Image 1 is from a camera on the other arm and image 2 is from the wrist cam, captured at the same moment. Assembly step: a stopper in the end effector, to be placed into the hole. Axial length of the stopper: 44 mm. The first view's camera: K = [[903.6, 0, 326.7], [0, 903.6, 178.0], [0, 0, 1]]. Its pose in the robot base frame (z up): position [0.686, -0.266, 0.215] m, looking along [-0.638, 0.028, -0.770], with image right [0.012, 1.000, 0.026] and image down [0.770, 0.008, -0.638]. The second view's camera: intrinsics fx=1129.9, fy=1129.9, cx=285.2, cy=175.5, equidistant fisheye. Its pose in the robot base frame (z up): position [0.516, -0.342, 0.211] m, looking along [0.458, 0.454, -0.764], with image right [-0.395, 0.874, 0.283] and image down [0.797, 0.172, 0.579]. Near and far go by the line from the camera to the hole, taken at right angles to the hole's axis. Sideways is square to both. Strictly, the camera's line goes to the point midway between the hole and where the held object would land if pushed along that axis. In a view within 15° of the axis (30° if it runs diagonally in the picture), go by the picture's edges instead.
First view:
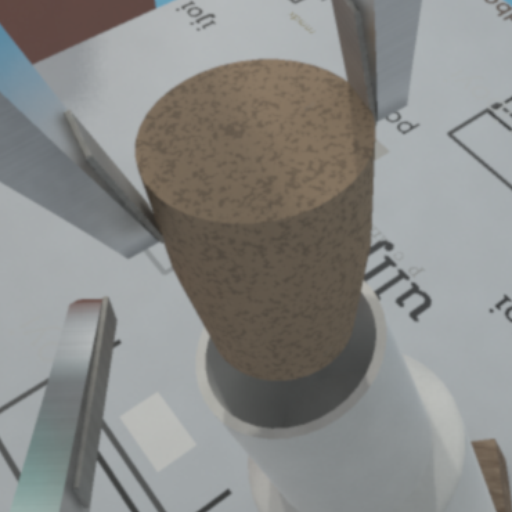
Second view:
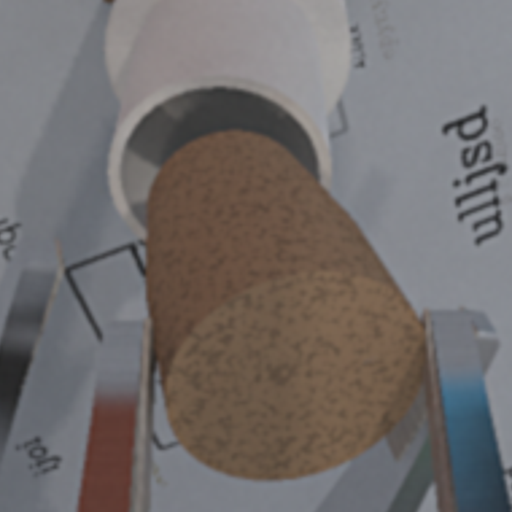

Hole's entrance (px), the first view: (289, 343)
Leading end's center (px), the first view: (282, 318)
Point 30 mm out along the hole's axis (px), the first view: (233, 252)
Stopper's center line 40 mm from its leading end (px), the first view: (258, 154)
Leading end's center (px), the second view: (226, 202)
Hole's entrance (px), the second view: (219, 177)
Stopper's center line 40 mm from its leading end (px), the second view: (291, 363)
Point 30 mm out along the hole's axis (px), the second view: (213, 286)
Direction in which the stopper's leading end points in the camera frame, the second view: [-0.25, -0.49, 0.83]
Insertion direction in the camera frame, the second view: [-0.02, -0.51, 0.86]
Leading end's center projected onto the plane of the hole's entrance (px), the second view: (227, 177)
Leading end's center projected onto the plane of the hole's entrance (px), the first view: (295, 340)
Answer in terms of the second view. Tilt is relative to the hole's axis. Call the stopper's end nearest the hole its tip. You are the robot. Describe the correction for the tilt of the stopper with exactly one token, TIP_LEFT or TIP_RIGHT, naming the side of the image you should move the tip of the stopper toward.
TIP_RIGHT
